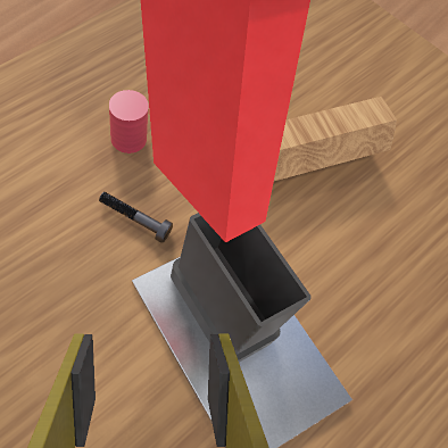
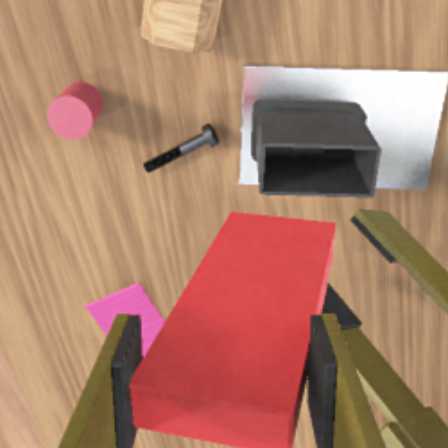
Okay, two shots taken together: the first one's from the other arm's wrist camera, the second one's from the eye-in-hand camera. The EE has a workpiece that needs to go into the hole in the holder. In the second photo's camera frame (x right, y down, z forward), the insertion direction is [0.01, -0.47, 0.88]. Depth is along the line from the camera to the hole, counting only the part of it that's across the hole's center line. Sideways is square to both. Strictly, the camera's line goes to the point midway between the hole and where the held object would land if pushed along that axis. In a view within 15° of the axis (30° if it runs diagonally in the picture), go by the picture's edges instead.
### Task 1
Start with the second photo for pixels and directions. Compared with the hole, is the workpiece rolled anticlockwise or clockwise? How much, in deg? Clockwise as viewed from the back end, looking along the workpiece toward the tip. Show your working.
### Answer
Across its tip, its midline runs from (233, 227) to (332, 238)
Matched to the hole, that would run from (233, 225) to (332, 239)
So it's rolled about 2° anticlockwise
So: 2 deg anticlockwise
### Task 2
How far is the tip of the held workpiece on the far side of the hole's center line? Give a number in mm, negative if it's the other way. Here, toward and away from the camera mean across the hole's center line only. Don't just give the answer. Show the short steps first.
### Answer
The second photo: tip at (282, 232), hole at (319, 171)
The first photo: tip at (206, 192), hole at (248, 256)
Let g be the gap along the axis, d the offset away from the second photo's camera, and s the offset to the right in the second photo
s ≈ -15.9 mm
In the second photo it looks 14.6 mm out along the axis: 0.39 g + 0.91 d + 0.09 s = 14.6
In the first photo it looks 9.1 mm out along the axis: 0.48 g - 0.85 d - 0.21 s = 9.1
Solving: g = 24.6 mm, d = 7.1 mm
So: 7.1
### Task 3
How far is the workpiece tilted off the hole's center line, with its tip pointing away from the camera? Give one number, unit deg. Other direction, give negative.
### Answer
4
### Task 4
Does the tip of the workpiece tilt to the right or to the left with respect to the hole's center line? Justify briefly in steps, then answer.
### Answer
Tip at (282, 232)
50 mm back along its center line: (245, 325)
If it were straight, that would be at (296, 331)
The difference has a component of 47.7 px to the left
At about 4.18 px/mm, that's 47.7 / 4.18 = 11.4 mm
Its back end leans asin(11.4 / 50) = 13° that way, so its tip points to the right
So: Right
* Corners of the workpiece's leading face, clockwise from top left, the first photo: (157, 165), (189, 150), (261, 222), (225, 241)
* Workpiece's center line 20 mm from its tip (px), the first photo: (208, 126)
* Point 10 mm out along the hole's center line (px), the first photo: (257, 241)
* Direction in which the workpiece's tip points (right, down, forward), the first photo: [0.06, 0.58, 0.82]
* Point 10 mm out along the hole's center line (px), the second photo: (322, 182)
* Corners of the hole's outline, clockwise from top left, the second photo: (265, 146), (377, 149), (370, 194), (262, 191)
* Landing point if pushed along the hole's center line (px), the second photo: (277, 200)
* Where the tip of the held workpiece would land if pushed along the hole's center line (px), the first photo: (193, 236)
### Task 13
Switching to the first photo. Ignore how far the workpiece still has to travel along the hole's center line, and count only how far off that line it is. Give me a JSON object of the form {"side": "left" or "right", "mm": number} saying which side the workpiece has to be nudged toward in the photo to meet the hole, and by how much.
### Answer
{"side": "right", "mm": 17.4}
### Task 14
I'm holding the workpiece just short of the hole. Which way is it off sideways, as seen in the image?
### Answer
Left.
